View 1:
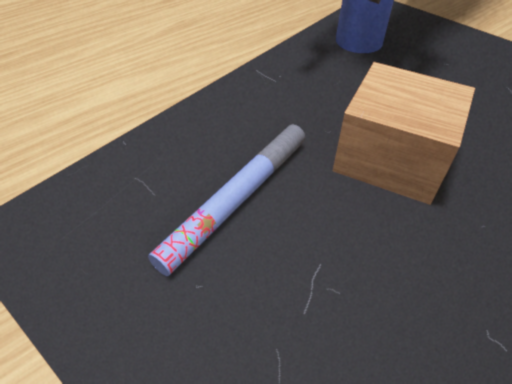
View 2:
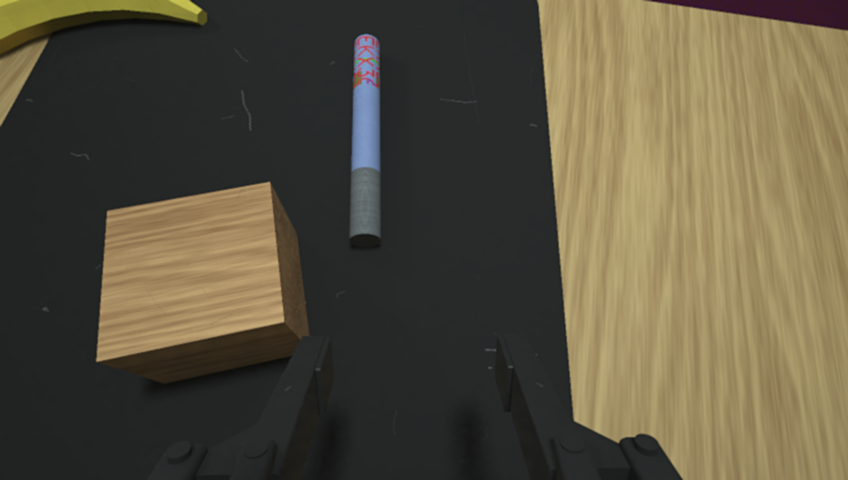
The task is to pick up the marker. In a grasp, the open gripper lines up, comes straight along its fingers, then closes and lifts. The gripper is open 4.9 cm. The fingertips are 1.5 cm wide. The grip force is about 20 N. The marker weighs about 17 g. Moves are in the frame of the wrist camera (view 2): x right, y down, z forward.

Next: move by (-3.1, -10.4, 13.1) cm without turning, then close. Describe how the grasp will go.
It's held firmly, and lifts cleanly.

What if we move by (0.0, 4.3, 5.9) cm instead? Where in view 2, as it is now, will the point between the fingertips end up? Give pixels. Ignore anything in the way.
(417, 423)

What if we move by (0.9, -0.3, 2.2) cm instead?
(441, 332)
